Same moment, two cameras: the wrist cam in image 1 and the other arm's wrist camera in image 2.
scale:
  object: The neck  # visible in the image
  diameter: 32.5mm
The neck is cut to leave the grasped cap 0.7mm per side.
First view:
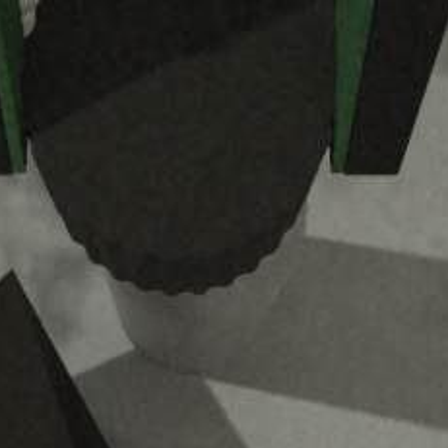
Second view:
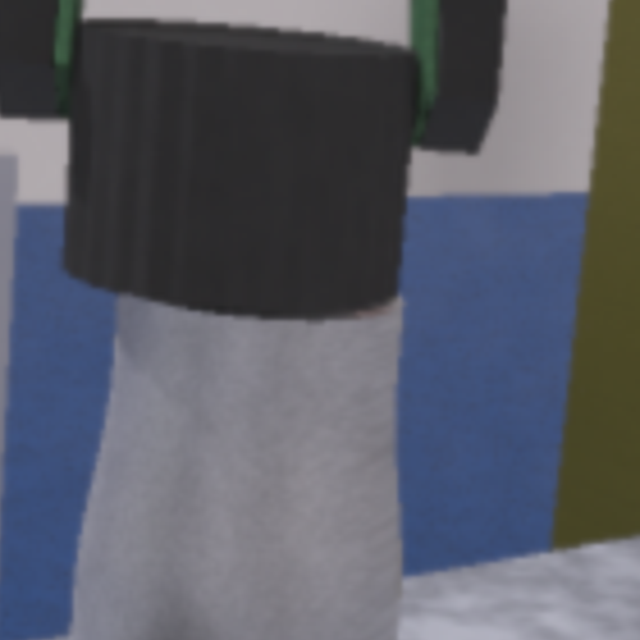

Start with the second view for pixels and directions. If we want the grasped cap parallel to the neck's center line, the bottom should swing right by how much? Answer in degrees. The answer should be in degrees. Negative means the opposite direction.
0
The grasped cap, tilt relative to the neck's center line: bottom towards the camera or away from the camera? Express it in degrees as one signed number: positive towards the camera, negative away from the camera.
0
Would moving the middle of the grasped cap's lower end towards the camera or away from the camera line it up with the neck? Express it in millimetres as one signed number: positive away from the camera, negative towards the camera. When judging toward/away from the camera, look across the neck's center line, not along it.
0.2
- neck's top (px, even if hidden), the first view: (203, 157)
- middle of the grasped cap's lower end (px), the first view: (178, 156)
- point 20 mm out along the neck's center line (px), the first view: (207, 112)
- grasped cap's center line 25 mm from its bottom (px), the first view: (178, 97)
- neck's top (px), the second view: (262, 284)
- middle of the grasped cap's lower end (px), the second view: (231, 276)
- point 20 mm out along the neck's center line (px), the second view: (276, 110)
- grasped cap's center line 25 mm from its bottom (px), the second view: (247, 57)
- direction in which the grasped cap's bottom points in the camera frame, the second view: [-0.09, 0.98, 0.19]
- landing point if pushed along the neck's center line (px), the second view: (231, 282)
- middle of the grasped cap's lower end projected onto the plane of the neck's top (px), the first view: (178, 158)
